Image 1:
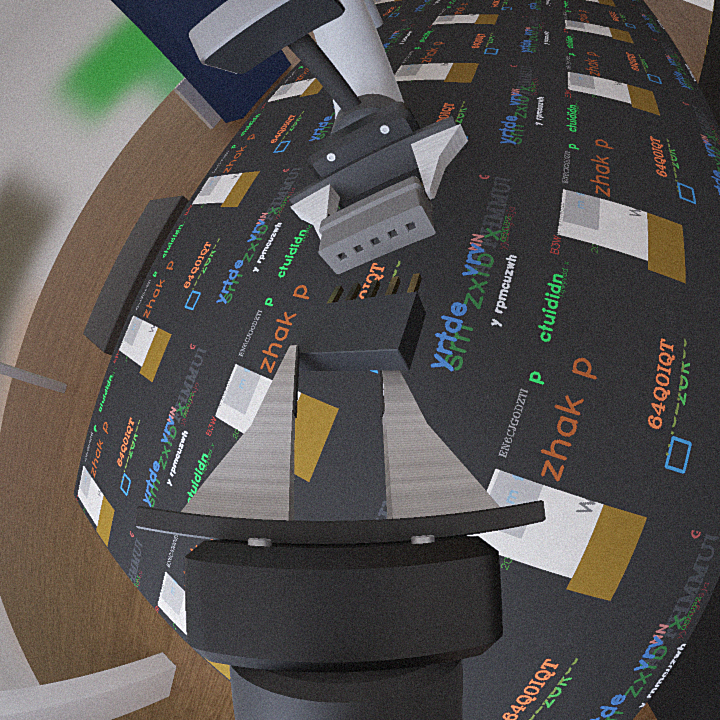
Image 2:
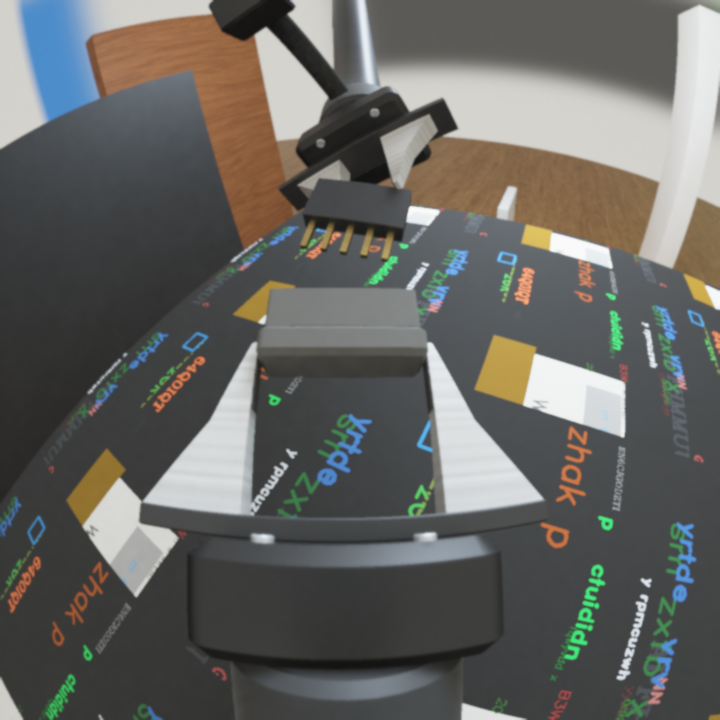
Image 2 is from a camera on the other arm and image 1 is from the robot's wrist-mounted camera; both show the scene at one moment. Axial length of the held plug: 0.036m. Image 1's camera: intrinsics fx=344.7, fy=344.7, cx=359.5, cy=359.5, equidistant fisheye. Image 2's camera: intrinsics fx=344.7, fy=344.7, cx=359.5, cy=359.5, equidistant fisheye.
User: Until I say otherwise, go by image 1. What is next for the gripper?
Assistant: Tilt the held plug's rear end 17° right, pivoting on its leading end. Turn it 4° counterclockwise, as seen from its rear end. Then push it straight in.
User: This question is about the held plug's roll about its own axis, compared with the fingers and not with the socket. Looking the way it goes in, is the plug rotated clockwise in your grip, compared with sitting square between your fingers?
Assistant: No
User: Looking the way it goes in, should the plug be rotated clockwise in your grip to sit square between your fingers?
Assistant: Yes
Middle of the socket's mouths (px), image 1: (375, 241)
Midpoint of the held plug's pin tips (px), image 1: (376, 282)
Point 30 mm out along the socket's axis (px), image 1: (376, 293)
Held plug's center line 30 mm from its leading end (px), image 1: (347, 345)
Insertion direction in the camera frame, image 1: [0.02, -0.83, 0.56]
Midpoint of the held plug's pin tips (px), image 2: (343, 253)
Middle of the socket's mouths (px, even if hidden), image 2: (342, 302)
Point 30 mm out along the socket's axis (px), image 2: (343, 242)
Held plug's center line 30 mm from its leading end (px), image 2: (361, 199)
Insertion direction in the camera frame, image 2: [0.02, 0.88, -0.47]
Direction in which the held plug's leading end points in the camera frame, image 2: [-0.23, 0.92, -0.32]
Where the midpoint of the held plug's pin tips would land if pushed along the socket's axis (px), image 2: (342, 302)
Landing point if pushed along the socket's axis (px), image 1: (375, 242)
